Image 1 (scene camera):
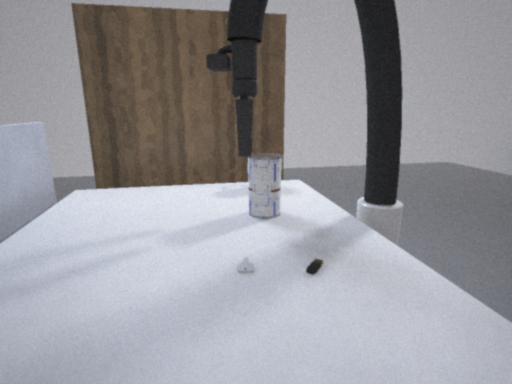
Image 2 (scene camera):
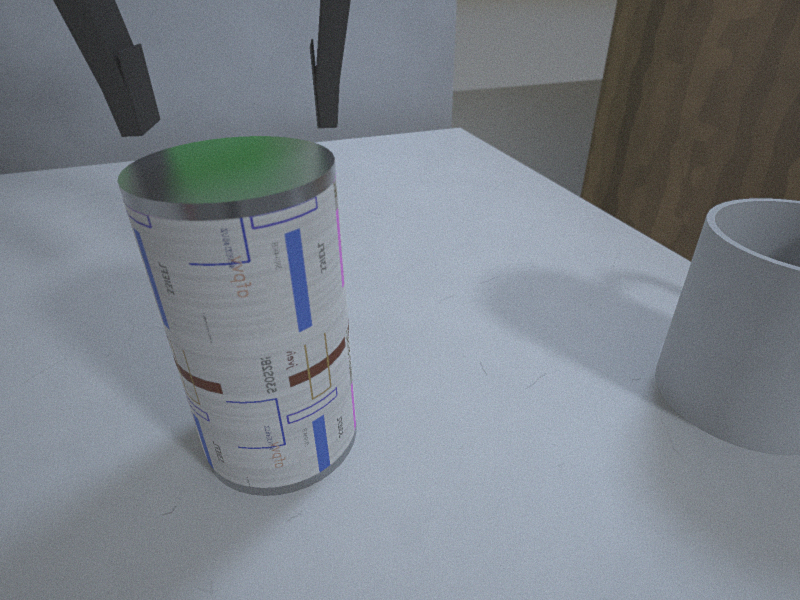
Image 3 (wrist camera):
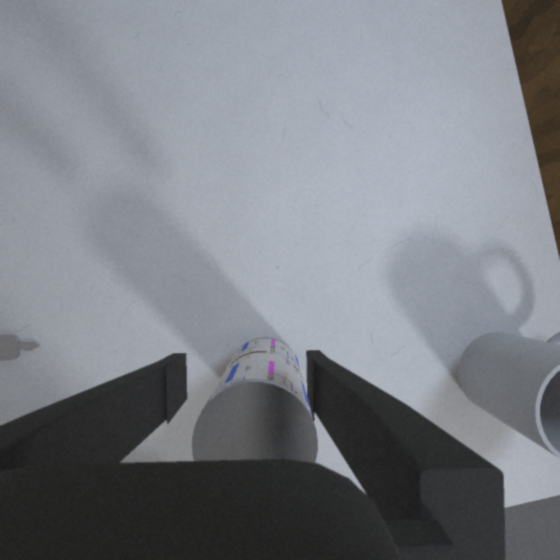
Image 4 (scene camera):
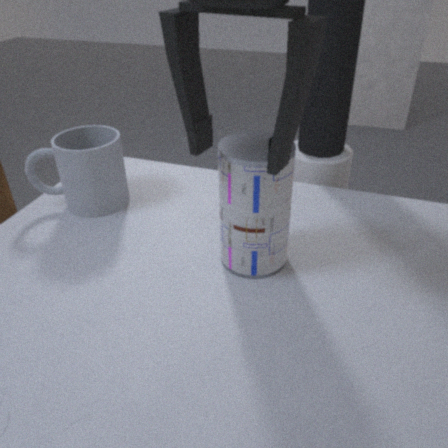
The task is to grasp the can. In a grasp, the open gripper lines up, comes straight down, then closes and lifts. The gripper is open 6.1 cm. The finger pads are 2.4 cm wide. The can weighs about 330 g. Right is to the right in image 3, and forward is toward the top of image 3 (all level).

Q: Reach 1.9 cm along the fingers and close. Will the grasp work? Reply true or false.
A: false
